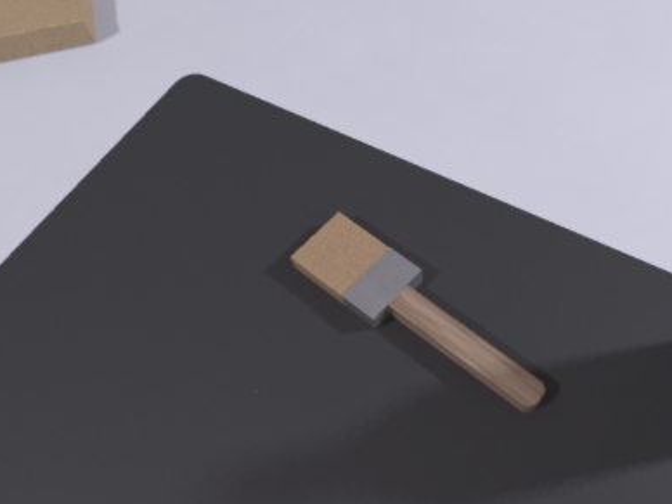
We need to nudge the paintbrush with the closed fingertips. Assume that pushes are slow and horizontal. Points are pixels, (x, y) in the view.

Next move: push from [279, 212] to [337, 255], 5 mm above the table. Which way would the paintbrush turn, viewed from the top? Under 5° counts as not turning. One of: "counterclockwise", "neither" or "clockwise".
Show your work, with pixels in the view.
In the view, it goes mostly right.
The center of mass is at [399, 300].
The push's line passes through the center of mass.
Pushing right, through the center of mass, slides it with almost no turn.
Answer: neither
